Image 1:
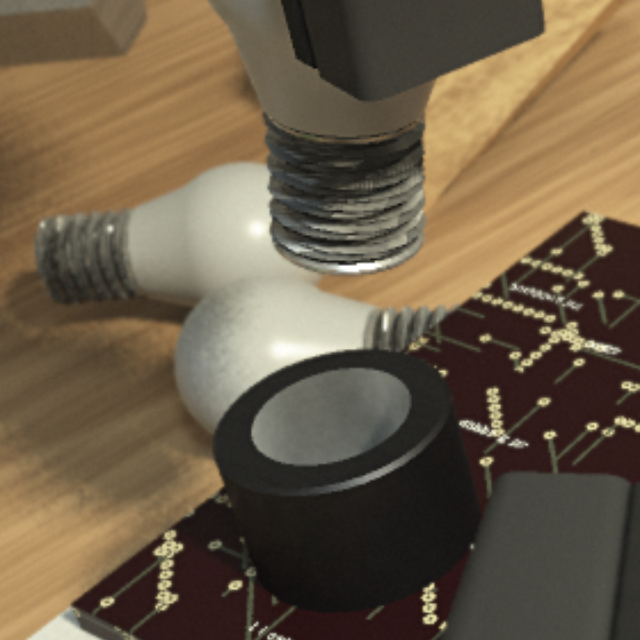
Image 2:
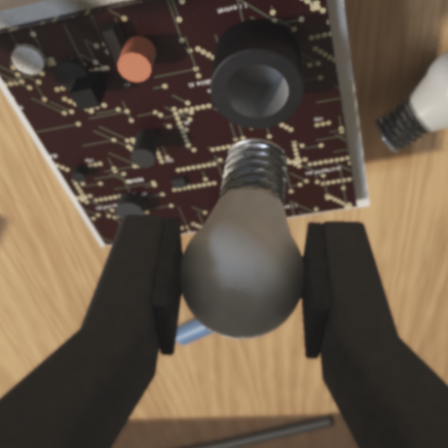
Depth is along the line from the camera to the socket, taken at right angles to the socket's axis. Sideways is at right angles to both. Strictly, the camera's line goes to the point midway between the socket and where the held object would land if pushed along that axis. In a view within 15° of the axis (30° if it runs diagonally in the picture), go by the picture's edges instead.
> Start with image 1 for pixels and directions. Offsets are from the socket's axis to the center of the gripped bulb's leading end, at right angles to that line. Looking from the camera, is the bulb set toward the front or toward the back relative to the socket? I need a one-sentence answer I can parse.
It is set toward the back.
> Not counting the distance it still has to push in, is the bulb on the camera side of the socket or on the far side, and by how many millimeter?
On the far side, 2.4 mm.
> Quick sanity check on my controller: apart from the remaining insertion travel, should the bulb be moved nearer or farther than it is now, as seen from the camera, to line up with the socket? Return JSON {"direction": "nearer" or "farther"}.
{"direction": "nearer"}
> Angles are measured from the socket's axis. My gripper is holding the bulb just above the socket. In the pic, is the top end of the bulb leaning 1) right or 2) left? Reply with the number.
1
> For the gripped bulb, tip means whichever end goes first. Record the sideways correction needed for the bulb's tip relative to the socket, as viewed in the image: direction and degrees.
Right, 12°
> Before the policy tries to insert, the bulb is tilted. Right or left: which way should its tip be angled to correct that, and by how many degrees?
Right, 12 degrees
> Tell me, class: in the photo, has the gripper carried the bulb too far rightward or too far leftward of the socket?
It has carried it too far rightward.
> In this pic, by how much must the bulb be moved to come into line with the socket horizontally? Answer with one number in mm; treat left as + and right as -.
+5.1 mm
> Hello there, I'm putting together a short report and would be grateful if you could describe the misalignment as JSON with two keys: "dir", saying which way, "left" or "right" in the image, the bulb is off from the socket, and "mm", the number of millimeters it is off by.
{"dir": "right", "mm": 5.1}
